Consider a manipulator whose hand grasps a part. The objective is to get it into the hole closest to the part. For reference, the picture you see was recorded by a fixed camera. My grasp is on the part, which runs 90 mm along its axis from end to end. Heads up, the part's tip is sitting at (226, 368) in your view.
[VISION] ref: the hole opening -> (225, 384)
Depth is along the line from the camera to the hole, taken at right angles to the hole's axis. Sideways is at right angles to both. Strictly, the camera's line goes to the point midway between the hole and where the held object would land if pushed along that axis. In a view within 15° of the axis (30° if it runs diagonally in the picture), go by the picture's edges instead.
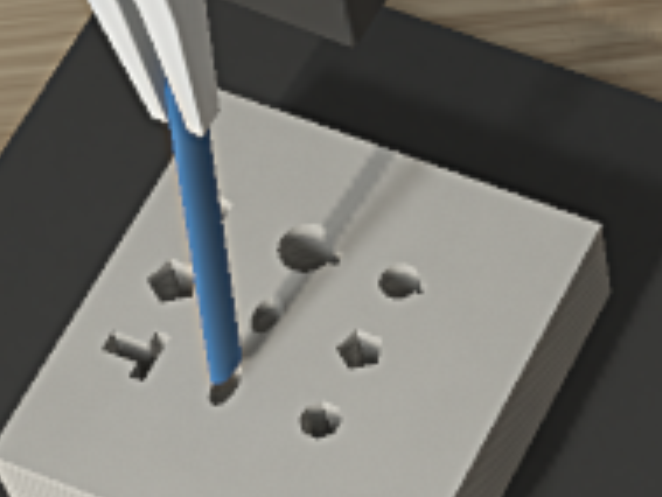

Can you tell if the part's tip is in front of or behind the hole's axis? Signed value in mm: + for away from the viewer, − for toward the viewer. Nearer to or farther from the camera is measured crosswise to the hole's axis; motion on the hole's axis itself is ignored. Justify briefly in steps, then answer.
Leading end at (226, 368), hole at (225, 384)
Gap along the axis ≈ 3.5 mm
Pushed straight in, it lands at (229, 376)
Its miss has a component of 6.4 px away from the viewer
Scale that way ≈ 3.84 px/mm
Offset = 6.4 / 3.84 = 1.7 mm
=> 1.7

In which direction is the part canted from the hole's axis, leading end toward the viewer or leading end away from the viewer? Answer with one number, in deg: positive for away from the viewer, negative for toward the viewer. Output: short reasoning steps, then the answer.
Leading end at (226, 368)
50 mm back along its center line: (202, 212)
If it were straight, that would be at (180, 244)
The difference has a component of 25.4 px away from the viewer
At about 4.01 px/mm, that's 25.4 / 4.01 = 6.3 mm
Its top leans asin(6.3 / 50) = 7° that way, so its leading end points toward the viewer
=> -7
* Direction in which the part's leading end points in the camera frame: [-0.06, 0.60, 0.80]
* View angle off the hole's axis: 32°
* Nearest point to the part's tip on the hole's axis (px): (222, 376)
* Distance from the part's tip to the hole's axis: 2.2 mm
